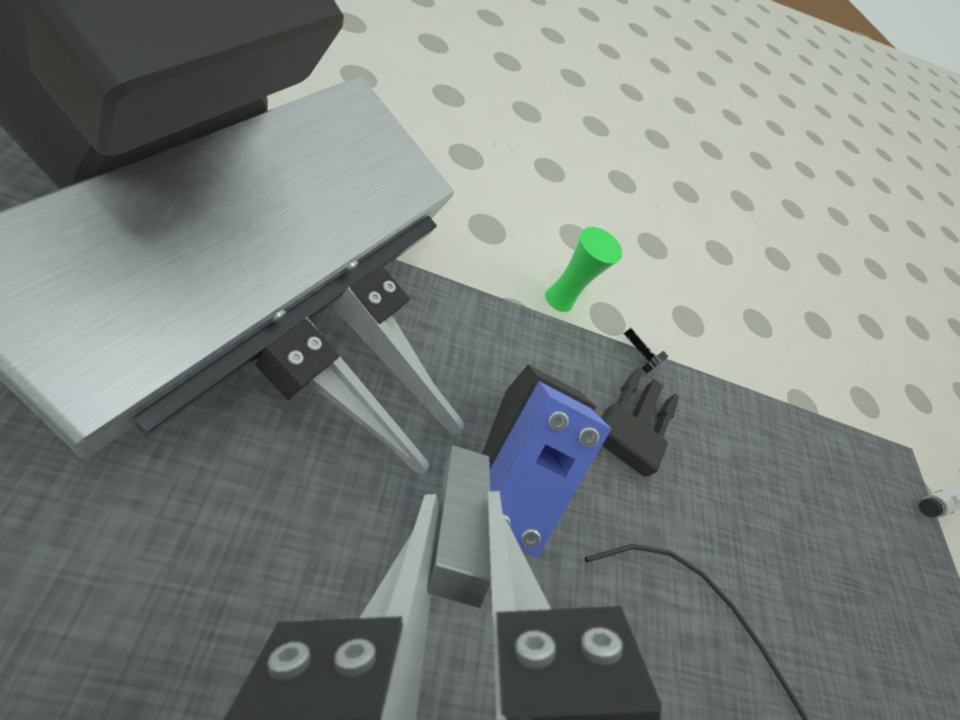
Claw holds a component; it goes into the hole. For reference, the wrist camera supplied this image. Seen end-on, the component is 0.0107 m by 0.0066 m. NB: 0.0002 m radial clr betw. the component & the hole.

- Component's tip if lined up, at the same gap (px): (566, 482)
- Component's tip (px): (467, 460)
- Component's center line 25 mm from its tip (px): (464, 506)
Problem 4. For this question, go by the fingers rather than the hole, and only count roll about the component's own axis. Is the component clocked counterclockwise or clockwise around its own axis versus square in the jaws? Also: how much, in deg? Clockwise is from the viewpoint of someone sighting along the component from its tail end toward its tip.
21.3° clockwise
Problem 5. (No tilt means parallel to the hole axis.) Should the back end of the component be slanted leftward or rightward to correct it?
It should be slanted rightward.
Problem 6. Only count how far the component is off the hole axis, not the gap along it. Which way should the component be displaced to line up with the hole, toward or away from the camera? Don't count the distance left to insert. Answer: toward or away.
away
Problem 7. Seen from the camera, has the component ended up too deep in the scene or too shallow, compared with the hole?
Too shallow
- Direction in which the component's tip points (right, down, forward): [0.01, -0.24, 0.97]
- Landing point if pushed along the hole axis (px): (467, 441)
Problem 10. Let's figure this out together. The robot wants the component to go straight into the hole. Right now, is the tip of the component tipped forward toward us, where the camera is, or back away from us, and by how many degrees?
Forward toward us, 5.0 degrees.
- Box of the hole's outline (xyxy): [534, 443, 575, 478]
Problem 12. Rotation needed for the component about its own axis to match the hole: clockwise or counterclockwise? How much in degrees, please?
9.7° clockwise
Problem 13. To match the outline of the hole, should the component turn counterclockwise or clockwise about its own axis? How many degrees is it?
9.7° clockwise
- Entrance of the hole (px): (555, 461)
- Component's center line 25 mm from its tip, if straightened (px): (467, 496)
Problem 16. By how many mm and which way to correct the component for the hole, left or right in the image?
25.3 mm right
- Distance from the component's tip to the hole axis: 28.9 mm
